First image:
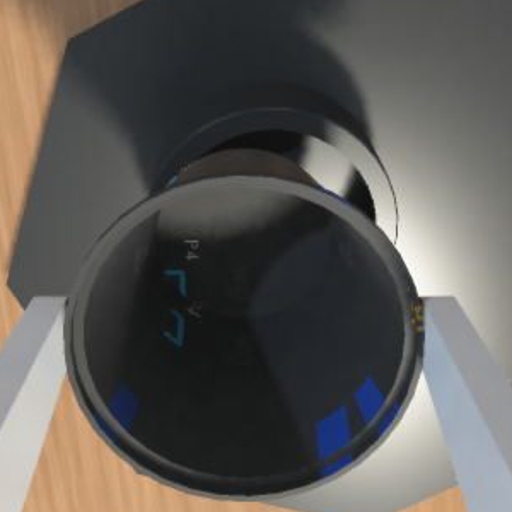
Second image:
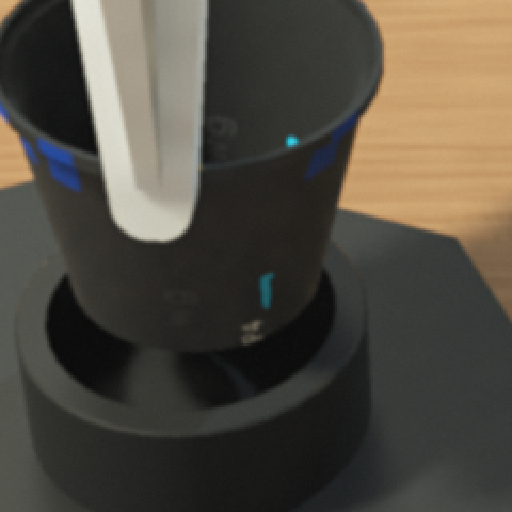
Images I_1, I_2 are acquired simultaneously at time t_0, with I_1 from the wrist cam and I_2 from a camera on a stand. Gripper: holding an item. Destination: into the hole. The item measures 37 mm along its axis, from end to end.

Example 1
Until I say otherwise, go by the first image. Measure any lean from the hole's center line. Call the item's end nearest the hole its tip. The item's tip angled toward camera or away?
away
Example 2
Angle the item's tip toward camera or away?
toward
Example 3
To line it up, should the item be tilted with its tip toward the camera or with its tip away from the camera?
Tilt it 2° with its tip toward the camera.
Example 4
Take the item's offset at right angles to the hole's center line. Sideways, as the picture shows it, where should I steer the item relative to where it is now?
Further right
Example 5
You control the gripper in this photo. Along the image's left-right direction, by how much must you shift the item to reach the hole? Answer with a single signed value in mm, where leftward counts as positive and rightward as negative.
-5.5 mm
